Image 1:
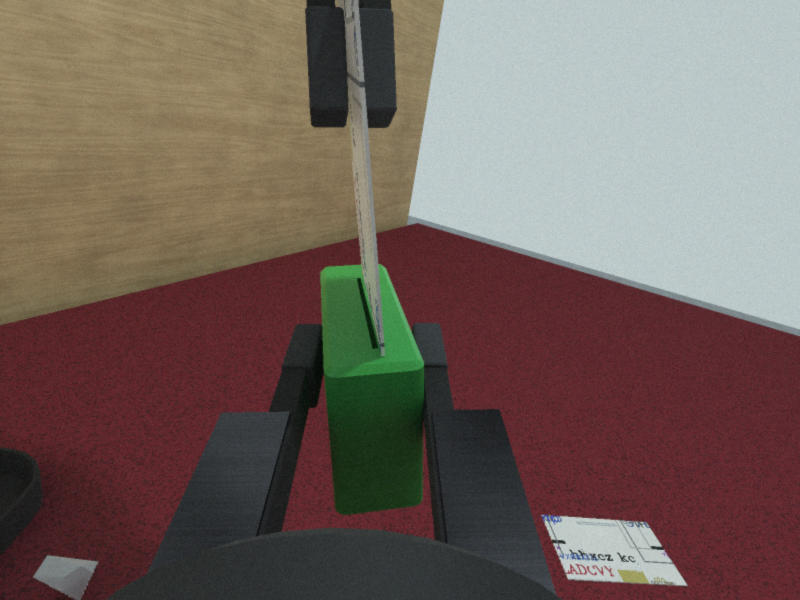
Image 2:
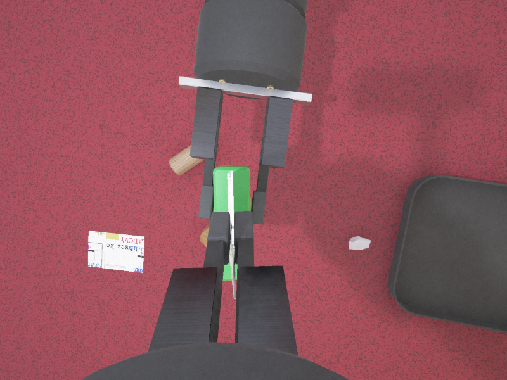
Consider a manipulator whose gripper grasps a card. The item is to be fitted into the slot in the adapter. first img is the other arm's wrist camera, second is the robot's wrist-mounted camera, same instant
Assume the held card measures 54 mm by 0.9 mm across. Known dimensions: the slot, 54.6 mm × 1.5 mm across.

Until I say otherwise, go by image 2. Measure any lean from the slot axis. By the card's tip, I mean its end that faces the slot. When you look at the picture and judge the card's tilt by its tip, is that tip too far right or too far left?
The tip is too far left.
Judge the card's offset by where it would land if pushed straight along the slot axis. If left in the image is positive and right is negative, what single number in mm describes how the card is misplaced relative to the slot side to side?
+2 mm
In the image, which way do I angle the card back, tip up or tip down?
Tip up
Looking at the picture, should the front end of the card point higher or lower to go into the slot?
higher
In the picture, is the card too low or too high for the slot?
It's too high in the picture.
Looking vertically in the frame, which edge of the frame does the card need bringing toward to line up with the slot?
The bottom edge
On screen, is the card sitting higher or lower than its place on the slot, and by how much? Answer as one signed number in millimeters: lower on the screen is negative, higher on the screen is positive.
+5 mm
